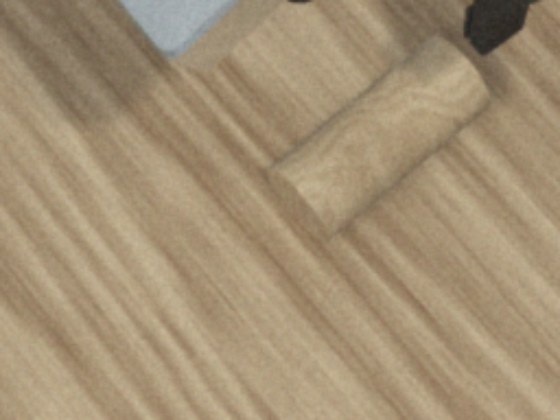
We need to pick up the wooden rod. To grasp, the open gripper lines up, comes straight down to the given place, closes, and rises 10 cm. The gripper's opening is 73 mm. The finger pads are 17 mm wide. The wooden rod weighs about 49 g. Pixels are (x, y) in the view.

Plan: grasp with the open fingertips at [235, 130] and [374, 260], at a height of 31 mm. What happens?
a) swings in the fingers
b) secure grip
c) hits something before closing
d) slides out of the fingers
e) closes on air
d
